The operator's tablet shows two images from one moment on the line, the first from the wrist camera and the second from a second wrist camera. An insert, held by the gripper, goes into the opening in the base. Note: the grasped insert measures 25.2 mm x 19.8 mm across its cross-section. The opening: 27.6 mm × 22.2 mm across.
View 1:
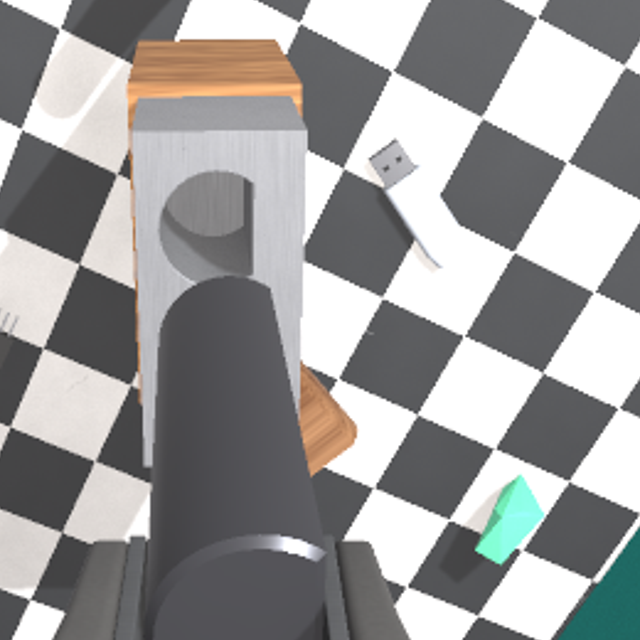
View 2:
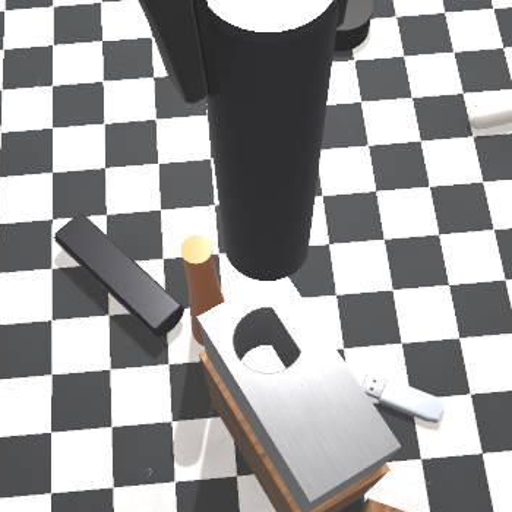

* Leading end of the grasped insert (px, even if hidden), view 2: [267, 243]
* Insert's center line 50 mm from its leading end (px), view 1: [241, 466]
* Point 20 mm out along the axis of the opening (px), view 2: [268, 321]
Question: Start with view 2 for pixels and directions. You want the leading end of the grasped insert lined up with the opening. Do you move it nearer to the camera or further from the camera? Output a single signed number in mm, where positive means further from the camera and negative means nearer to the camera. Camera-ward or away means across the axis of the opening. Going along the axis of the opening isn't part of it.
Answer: -1
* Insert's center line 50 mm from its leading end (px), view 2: [267, 137]
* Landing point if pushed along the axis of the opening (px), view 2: [266, 337]
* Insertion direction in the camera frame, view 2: [0.01, 0.32, 0.95]
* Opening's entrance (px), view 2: [268, 339]
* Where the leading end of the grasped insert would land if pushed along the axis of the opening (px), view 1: [217, 226]
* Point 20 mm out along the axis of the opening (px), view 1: [219, 254]
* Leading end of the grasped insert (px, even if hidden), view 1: [228, 342]
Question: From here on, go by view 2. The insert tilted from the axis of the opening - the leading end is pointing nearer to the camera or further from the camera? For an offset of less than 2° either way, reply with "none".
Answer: none
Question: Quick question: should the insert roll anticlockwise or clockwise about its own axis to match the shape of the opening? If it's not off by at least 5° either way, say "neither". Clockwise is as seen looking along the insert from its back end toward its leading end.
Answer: neither
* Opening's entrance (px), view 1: [217, 230]
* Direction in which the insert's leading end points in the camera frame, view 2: [0.01, 0.32, 0.95]
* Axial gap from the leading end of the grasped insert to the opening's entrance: 80 mm
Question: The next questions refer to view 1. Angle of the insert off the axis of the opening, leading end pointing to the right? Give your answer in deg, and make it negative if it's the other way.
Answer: 0
